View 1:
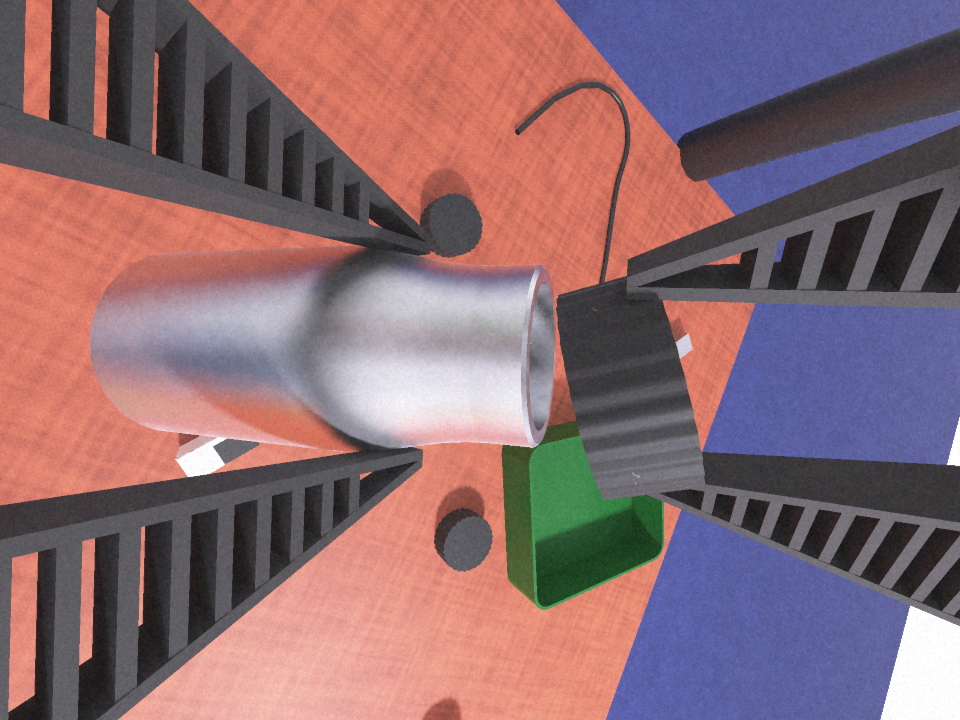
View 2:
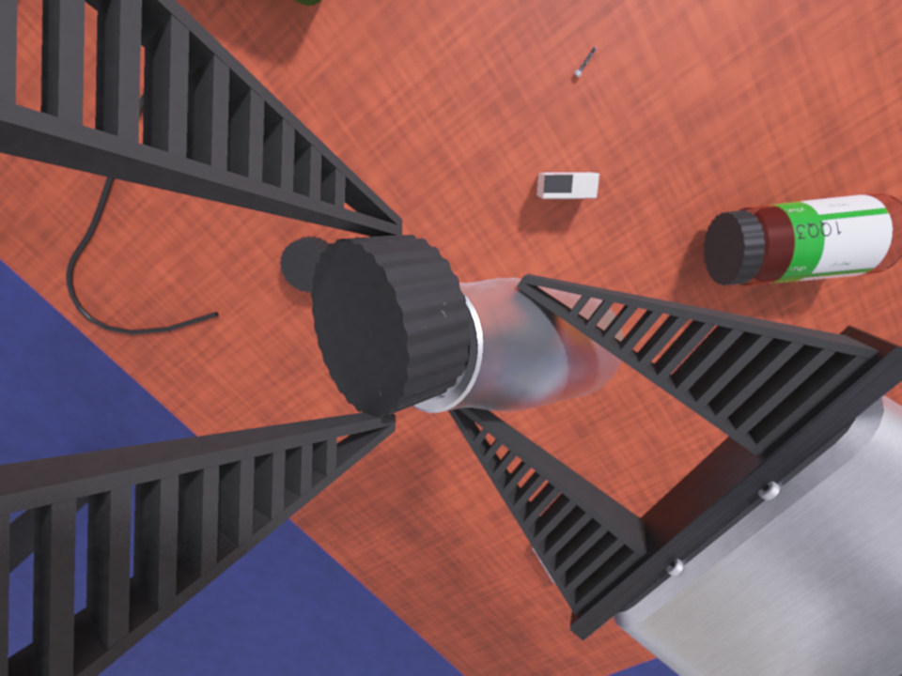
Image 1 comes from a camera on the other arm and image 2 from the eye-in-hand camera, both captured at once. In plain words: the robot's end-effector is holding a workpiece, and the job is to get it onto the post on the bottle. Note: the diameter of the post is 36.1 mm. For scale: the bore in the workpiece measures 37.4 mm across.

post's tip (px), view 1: (543, 356)
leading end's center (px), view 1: (584, 394)
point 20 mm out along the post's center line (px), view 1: (650, 360)
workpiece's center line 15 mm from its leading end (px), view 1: (662, 378)
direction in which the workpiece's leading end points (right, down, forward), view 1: [-0.93, 0.23, 0.30]
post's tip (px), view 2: (426, 345)
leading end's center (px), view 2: (412, 317)
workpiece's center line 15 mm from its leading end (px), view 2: (360, 329)
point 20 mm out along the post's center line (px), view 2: (367, 346)
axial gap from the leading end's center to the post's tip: 8.0 mm
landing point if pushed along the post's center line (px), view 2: (433, 319)
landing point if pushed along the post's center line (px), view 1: (544, 391)
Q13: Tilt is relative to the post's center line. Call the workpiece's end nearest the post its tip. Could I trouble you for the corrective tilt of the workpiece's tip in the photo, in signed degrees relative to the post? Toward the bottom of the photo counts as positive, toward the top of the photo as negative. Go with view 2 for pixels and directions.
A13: +13°
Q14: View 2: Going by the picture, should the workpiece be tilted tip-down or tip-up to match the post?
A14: tip-down
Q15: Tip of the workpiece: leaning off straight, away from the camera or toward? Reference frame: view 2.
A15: Toward
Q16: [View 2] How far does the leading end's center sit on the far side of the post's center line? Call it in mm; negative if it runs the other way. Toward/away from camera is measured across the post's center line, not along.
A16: -2.5
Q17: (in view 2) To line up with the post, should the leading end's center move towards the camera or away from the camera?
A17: away
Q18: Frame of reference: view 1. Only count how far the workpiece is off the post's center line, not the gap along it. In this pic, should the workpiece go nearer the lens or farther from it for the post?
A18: Nearer
